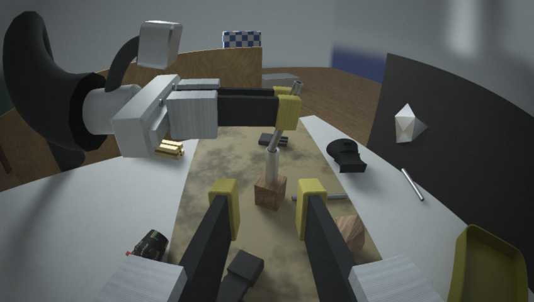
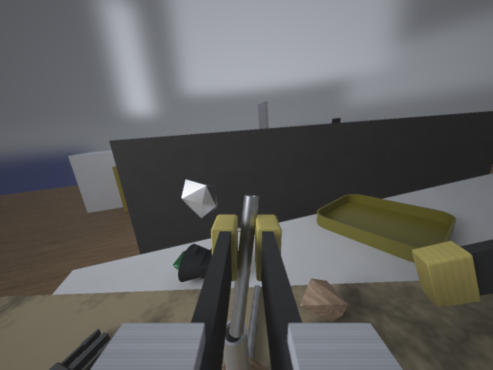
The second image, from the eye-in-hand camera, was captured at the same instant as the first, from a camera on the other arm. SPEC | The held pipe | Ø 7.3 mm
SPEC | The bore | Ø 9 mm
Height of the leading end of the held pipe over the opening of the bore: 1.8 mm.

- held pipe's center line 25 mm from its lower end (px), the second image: (241, 283)
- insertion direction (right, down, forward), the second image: [0.08, 0.96, 0.28]
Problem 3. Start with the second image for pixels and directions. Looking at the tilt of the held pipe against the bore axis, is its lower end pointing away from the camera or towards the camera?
towards
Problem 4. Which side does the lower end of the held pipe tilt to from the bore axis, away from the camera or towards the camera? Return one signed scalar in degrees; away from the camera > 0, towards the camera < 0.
-12
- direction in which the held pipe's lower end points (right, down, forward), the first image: [-0.29, 0.73, 0.62]
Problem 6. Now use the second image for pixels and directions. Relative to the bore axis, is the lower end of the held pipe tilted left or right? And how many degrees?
13 degrees left
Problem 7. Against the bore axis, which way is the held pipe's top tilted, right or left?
right
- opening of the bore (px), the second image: (233, 331)
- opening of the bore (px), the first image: (272, 149)
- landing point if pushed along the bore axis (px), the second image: (236, 334)
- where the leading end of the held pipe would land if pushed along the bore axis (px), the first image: (271, 150)
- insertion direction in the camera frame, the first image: [-0.02, 0.85, 0.53]
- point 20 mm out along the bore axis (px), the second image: (229, 301)
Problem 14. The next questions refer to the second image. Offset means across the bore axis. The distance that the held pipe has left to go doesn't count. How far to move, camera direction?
1.7 mm away from the camera.
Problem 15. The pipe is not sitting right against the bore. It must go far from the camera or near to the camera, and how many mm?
Far from the camera, by 1.7 mm.
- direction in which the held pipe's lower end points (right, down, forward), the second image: [-0.11, 0.99, 0.03]
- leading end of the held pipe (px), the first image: (271, 148)
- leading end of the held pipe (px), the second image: (236, 331)
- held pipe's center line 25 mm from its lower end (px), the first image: (280, 128)
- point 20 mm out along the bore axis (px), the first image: (273, 130)
